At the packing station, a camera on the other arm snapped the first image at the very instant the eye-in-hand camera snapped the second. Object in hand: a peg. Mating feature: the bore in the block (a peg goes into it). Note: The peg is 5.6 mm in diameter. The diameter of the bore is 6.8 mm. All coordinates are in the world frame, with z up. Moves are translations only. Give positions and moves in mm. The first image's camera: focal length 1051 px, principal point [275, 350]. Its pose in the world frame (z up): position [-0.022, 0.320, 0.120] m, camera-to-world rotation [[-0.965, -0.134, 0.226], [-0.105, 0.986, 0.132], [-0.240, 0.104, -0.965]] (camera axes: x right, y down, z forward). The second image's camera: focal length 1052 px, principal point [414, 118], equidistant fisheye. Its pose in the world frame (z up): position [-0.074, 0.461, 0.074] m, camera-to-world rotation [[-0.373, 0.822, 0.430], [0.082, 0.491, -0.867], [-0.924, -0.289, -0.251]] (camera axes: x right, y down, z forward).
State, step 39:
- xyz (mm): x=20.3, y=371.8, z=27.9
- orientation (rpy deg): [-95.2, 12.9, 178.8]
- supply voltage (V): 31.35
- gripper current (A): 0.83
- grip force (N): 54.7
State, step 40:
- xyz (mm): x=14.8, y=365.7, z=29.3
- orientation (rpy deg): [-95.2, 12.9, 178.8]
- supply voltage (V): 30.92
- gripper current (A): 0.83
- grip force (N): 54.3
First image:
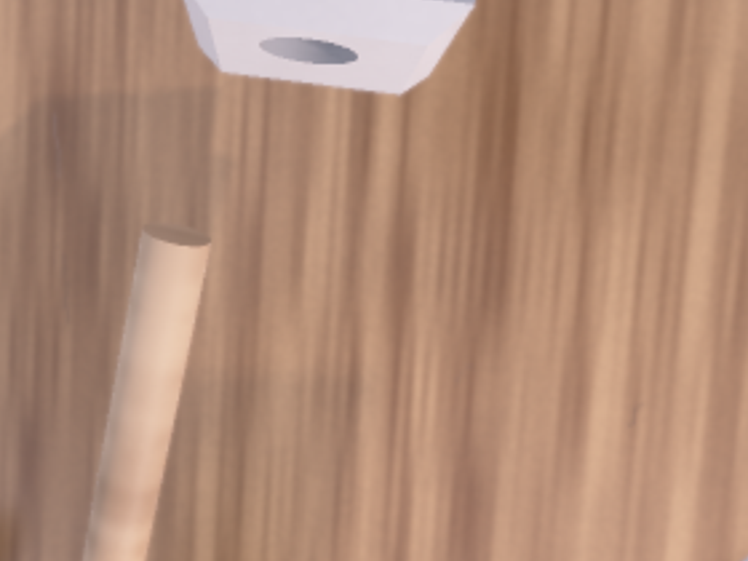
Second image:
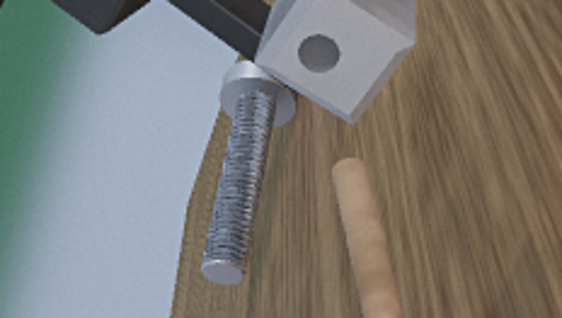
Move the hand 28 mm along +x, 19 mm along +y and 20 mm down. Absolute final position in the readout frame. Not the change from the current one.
x=42.8, y=384.7, z=9.3

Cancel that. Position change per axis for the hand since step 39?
x=-5.5, y=-6.1, z=1.4

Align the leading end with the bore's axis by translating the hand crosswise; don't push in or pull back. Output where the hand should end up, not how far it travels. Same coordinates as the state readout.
x=3.6, y=364.8, z=39.4

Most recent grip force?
54.3 N
